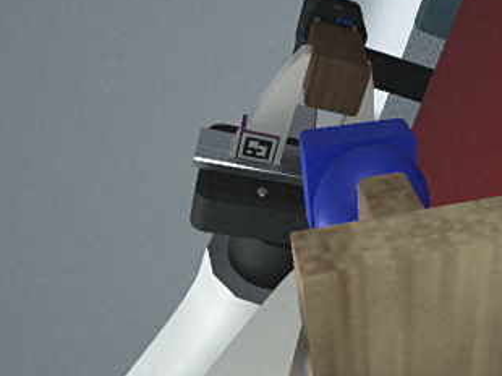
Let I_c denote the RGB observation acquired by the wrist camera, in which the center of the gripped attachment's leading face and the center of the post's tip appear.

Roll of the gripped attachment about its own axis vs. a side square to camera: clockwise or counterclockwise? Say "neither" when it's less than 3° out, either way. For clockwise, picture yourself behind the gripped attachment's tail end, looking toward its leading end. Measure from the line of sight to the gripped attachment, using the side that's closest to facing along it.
clockwise
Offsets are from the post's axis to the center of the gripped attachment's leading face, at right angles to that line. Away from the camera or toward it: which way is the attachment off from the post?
toward
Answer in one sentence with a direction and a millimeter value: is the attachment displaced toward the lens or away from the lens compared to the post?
It is displaced 5.6 mm toward the lens.
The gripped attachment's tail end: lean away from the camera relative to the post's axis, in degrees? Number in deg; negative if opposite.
-3
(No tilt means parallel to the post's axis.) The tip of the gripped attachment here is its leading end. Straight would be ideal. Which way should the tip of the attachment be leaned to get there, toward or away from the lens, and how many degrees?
Toward the lens, 3°
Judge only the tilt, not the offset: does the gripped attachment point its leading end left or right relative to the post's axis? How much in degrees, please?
left, 8°
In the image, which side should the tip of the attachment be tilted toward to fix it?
Right
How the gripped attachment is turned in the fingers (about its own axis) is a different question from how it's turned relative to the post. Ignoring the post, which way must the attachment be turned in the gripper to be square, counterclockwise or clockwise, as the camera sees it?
It must be turned counterclockwise in the gripper.
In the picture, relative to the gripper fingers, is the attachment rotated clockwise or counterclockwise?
It's rotated clockwise.
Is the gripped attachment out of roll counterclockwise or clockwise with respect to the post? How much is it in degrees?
counterclockwise, 18°
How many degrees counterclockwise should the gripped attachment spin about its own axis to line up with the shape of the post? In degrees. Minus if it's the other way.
-18
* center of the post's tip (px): (337,87)
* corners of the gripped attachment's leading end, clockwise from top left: (297,129), (405,116), (404,204), (306,220)
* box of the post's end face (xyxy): [302, 54, 372, 117]
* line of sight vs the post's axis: 27°
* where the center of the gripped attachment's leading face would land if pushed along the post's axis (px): (340,74)
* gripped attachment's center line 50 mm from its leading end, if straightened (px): (373,290)
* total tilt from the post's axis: 9°
